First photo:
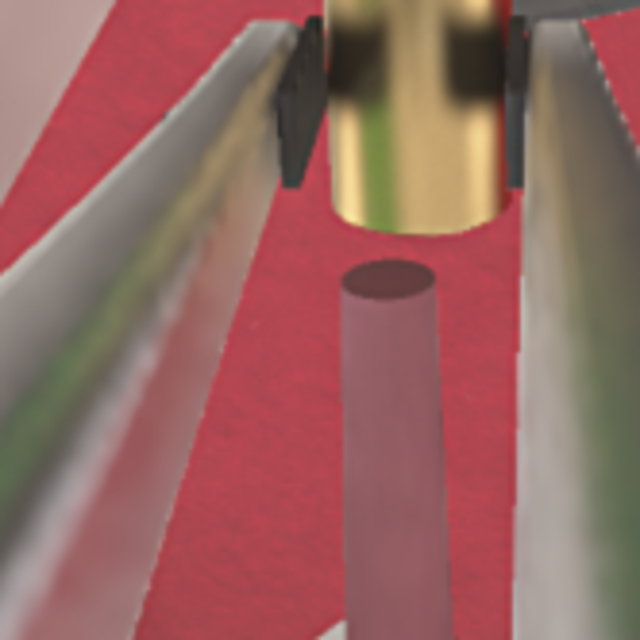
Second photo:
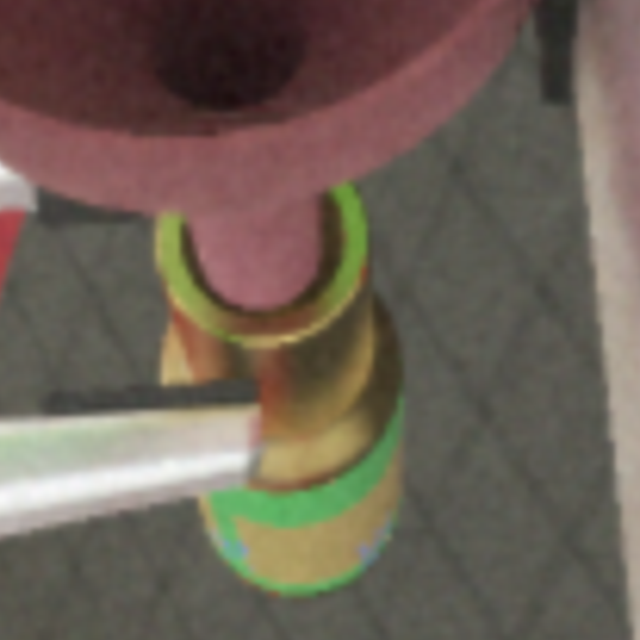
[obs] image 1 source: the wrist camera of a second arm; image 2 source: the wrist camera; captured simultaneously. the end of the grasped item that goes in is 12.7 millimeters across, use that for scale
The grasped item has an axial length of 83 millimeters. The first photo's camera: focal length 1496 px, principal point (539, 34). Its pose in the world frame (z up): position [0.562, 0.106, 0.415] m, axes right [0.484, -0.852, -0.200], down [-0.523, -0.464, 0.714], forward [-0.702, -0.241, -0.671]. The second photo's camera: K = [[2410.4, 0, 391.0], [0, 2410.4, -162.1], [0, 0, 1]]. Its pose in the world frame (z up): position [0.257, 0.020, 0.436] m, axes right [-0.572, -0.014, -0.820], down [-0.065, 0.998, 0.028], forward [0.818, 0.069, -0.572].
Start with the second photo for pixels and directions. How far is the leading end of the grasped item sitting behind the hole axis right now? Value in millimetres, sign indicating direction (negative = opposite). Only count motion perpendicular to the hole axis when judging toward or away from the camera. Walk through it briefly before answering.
The second photo: tip at (260, 249), hole at (263, 237)
The first photo: tip at (388, 279), hole at (423, 200)
Let g be the gap along the axis, d the offset away from the second photo's camera, and s the offset to the right in the second photo
s ≈ -0.4 mm
In the second photo it looks -1.0 mm out along the axis: 0.31 g + 0.95 d = -1.0
In the first photo it looks 8.3 mm out along the axis: 0.92 g + 0.06 d - 0.38 s = 8.3
Solving: g = 9.1 mm, d = -4.0 mm
Final answer: -4.0
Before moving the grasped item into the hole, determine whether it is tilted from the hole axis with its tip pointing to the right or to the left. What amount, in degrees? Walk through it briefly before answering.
Tip at (260, 249)
50 mm back along its center line: (224, 20)
If it were straight, that would be at (225, 20)
The difference has a component of 0.9 px to the left
At about 15.26 px/mm, that's 0.9 / 15.26 = 0.1 mm
Its rear end leans asin(0.1 / 50) = 0° that way
Final answer: 0°
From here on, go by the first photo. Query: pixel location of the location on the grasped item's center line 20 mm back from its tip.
(393, 442)
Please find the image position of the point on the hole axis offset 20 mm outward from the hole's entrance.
(427, 368)
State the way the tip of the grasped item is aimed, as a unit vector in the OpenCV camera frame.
[0.00, -0.96, -0.28]
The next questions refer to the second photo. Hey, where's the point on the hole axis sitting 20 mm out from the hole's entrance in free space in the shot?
(252, 161)
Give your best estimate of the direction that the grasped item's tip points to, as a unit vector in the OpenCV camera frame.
[0.00, 0.45, 0.89]
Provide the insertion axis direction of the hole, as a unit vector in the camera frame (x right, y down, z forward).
[0.00, 0.45, 0.89]
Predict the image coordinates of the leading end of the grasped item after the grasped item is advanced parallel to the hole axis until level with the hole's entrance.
(265, 280)
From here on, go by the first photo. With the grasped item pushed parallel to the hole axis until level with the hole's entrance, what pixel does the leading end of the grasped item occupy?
(385, 200)
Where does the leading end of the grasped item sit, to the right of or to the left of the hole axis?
Left
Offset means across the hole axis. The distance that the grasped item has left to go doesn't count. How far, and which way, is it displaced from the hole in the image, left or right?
3.9 mm left
